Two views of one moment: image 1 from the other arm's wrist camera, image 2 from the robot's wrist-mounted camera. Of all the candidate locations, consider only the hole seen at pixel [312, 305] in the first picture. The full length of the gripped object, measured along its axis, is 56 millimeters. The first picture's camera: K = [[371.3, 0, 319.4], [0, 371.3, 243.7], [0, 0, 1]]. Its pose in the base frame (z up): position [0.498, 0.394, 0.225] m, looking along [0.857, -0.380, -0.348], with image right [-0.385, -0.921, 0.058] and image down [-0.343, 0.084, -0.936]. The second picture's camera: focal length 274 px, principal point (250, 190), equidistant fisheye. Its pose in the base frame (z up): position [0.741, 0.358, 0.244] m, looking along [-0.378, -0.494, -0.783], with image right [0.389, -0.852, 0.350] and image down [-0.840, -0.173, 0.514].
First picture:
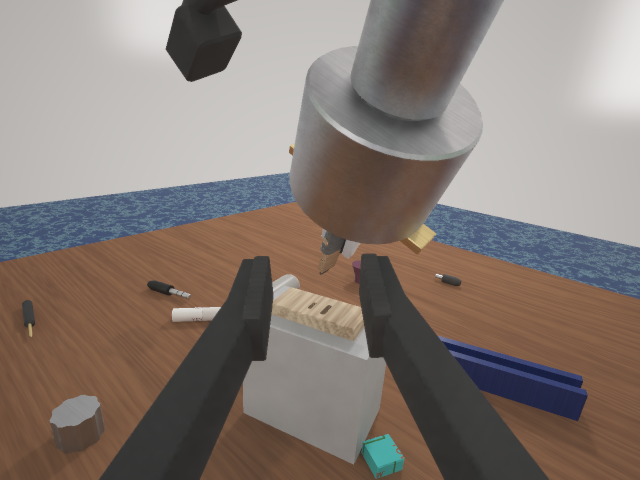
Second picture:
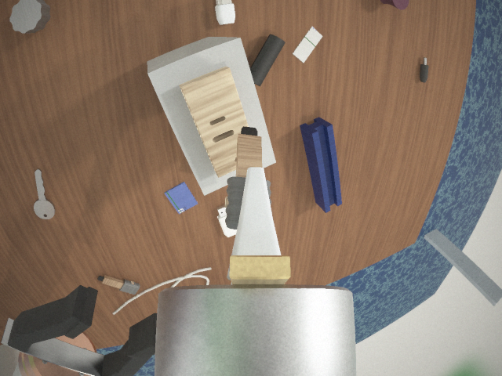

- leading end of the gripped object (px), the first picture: (324, 272)
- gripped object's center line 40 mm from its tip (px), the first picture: (336, 239)
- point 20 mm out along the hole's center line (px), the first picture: (313, 279)
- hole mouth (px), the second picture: (217, 120)
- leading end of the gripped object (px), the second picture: (249, 127)
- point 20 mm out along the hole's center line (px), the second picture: (227, 131)
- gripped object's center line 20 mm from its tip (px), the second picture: (249, 158)
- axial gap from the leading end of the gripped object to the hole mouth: 21.6 mm
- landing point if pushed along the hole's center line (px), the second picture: (236, 116)
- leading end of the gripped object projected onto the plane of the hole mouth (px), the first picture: (322, 299)

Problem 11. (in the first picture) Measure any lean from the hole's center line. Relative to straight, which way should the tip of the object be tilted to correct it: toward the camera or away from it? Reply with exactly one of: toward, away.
toward

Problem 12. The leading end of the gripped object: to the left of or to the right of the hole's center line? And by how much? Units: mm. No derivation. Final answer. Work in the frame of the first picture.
right, 6.9 mm

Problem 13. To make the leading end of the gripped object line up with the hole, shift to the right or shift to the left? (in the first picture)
left

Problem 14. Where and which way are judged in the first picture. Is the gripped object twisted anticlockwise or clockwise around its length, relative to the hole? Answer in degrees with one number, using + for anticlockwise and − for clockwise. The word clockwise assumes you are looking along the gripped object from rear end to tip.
-23

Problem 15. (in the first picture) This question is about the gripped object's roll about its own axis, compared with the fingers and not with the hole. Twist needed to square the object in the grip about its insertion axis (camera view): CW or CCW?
CCW

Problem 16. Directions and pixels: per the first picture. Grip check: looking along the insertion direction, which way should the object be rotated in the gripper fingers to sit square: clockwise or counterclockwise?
Counterclockwise

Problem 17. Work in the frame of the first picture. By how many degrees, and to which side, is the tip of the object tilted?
9° to the left

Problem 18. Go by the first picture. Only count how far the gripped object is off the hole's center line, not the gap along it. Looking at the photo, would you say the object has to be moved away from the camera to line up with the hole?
No

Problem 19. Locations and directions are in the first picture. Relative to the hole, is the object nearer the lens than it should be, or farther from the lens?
Farther

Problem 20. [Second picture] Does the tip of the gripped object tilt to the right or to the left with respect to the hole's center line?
right

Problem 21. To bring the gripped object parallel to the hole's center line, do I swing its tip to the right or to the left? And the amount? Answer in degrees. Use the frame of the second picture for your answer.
left, 18 deg

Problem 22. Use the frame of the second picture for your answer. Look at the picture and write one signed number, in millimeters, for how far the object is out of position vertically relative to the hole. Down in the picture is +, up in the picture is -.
-1.3 mm
